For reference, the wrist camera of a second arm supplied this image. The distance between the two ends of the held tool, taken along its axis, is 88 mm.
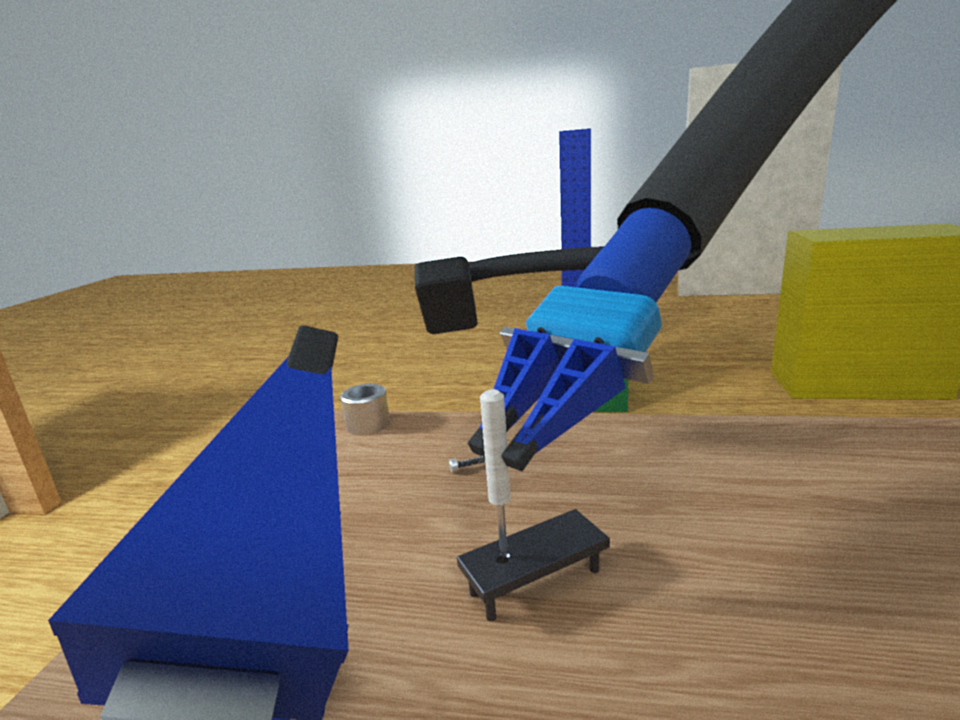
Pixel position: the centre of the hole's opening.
x=502, y=558

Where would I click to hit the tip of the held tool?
x=504, y=556

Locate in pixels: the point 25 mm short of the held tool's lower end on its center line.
x=500, y=514

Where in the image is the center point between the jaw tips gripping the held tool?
x=493, y=457

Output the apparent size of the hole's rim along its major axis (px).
12

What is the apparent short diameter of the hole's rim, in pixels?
8

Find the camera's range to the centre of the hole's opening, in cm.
29.0 cm

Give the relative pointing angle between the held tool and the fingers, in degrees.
65.8

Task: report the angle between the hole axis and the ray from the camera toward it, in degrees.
49.6

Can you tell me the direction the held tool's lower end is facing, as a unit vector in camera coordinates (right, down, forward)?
[0.08, 0.93, 0.35]

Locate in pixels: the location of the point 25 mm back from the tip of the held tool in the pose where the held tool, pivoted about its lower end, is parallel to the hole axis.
x=501, y=514

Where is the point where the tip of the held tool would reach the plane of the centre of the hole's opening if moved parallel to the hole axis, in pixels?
x=504, y=556

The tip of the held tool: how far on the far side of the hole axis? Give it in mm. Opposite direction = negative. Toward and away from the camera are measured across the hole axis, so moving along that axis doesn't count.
+0.9
